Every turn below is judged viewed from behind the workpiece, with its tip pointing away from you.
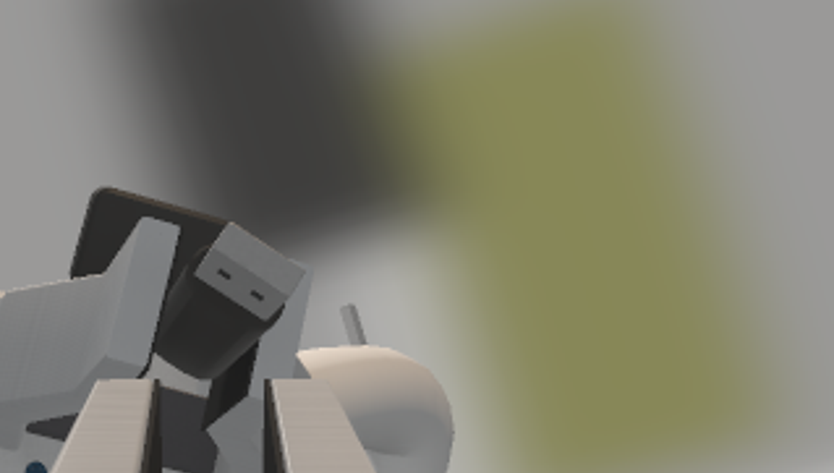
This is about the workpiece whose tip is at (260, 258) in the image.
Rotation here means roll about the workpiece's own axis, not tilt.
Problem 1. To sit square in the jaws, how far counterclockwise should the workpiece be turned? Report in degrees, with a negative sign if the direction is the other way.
-18
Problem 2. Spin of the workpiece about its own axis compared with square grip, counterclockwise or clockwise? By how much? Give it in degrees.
Counterclockwise, 18°
